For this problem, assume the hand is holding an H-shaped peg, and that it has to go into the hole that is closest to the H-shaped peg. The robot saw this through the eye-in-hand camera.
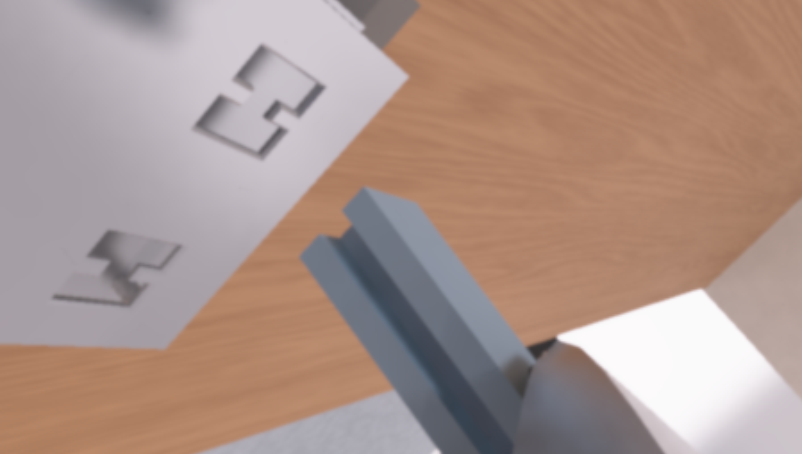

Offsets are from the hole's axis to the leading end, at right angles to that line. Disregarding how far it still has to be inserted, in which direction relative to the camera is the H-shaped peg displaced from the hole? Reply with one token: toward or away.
toward

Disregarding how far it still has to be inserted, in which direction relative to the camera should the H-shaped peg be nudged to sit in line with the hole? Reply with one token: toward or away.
away

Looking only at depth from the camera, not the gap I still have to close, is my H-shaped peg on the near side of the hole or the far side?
It's on the near side.

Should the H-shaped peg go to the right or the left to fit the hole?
It should go to the right.

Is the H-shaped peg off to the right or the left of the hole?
It's off to the left.

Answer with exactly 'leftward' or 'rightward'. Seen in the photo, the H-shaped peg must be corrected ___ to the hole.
rightward

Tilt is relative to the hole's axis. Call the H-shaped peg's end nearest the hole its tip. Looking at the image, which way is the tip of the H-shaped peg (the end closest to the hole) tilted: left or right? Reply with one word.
right

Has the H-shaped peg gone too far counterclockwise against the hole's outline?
Yes
